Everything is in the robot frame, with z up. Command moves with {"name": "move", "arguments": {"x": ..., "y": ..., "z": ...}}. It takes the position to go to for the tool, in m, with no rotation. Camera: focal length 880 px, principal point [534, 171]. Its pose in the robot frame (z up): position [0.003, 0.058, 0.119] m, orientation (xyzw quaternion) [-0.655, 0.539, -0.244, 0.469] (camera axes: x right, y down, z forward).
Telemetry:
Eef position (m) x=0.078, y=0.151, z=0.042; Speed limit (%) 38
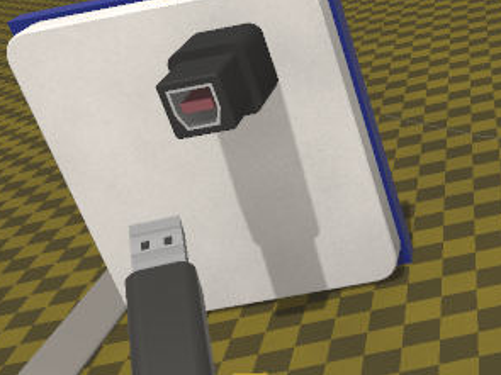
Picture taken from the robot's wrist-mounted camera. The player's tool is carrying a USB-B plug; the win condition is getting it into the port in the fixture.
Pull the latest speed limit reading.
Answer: 38%
